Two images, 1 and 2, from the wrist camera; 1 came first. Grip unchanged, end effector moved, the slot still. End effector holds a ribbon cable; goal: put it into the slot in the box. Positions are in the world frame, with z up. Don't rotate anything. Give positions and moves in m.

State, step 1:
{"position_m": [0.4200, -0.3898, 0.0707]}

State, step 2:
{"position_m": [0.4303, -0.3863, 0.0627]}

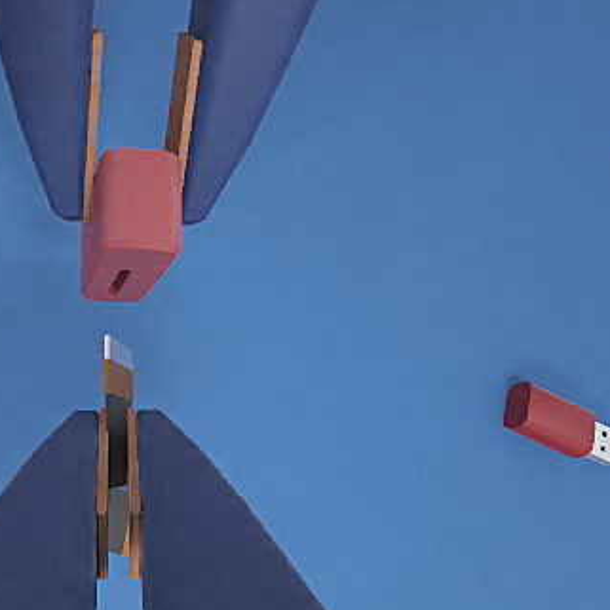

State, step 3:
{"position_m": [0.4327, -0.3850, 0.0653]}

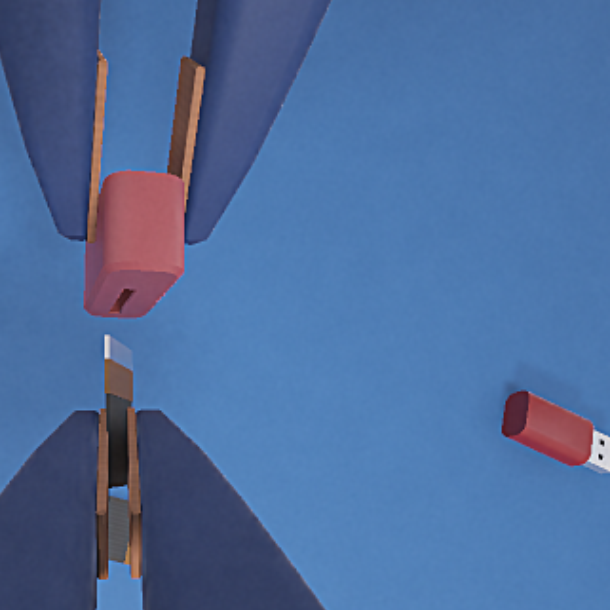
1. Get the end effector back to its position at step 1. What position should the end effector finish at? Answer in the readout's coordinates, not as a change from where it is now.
[0.4200, -0.3898, 0.0707]
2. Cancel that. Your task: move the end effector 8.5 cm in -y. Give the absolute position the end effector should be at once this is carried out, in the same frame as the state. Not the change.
[0.4327, -0.4700, 0.0653]
